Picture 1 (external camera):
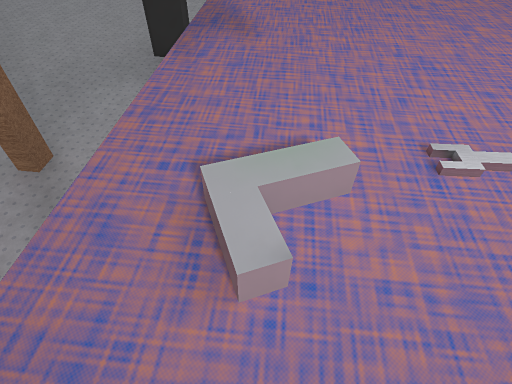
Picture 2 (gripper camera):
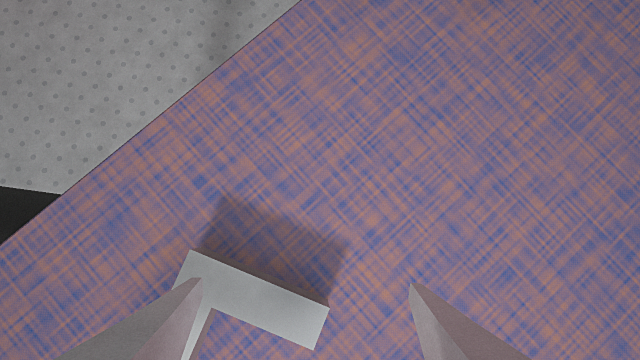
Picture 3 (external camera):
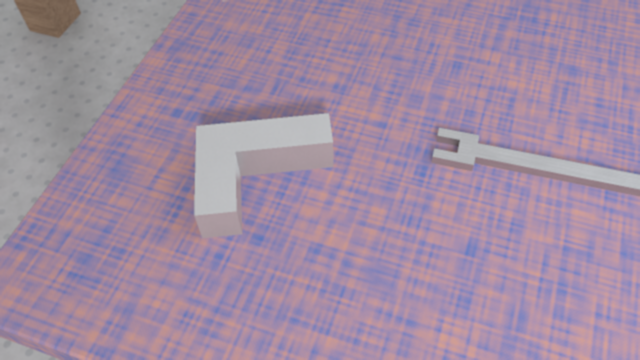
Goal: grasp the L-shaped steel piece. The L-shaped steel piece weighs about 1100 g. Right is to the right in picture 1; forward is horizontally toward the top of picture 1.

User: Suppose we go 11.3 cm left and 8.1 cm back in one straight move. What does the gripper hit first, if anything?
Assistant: Nothing
